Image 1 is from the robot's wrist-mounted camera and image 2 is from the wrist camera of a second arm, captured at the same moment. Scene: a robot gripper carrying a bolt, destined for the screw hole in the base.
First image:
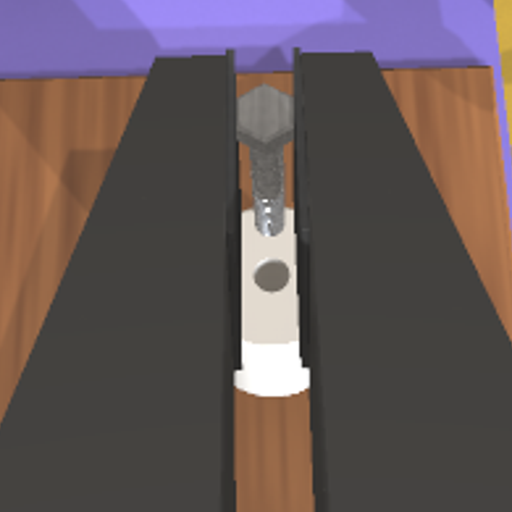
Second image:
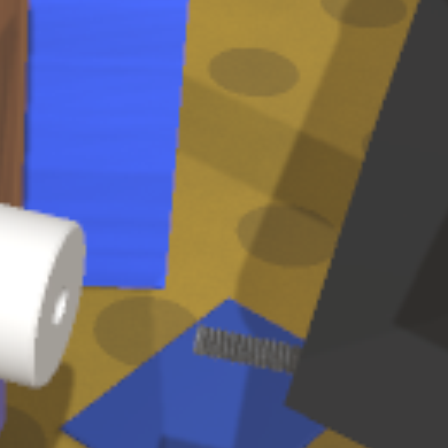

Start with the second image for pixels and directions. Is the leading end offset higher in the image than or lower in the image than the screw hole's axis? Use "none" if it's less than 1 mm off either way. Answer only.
none

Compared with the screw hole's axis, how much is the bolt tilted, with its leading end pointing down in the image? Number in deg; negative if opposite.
2.4

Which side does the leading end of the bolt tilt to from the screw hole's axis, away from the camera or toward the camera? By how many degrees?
1.6° away

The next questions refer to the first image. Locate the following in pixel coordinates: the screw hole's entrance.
(271, 275)

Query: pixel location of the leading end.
(270, 223)

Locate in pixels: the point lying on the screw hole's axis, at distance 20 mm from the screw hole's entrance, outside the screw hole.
(269, 195)

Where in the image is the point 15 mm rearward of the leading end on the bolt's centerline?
(267, 161)

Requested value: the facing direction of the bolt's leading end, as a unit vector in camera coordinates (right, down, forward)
[0.02, 0.41, 0.91]

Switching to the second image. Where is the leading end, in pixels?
(197, 339)

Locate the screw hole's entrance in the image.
(60, 305)

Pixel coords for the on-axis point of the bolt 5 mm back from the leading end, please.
(248, 350)

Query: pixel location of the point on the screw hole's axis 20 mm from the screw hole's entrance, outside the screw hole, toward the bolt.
(261, 356)

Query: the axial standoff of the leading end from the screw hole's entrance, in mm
13.7

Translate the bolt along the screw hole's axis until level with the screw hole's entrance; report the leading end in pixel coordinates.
(60, 304)

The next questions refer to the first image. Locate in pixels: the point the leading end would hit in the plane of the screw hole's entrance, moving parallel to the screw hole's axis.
(271, 275)
